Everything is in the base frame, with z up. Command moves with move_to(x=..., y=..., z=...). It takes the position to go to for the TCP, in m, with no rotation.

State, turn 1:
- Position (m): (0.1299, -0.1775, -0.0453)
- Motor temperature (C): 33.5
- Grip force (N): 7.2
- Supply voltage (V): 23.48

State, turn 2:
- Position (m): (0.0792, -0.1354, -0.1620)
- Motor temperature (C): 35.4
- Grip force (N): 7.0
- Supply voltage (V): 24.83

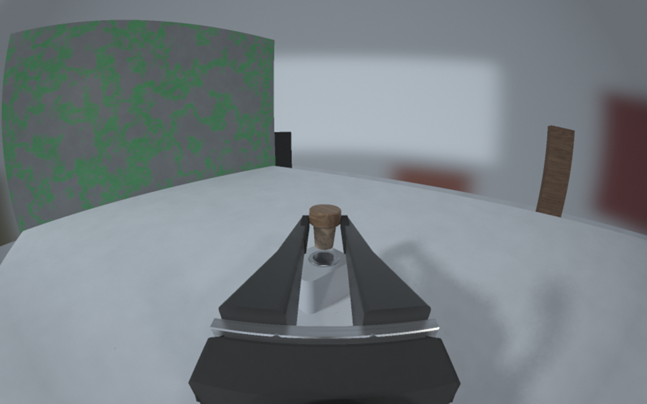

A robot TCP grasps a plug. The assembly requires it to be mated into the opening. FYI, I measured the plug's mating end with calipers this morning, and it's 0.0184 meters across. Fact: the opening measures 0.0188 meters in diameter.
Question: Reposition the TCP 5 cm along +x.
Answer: move_to(x=0.1292, y=-0.1354, z=-0.1620)
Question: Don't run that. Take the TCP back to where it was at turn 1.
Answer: move_to(x=0.1299, y=-0.1775, z=-0.0453)
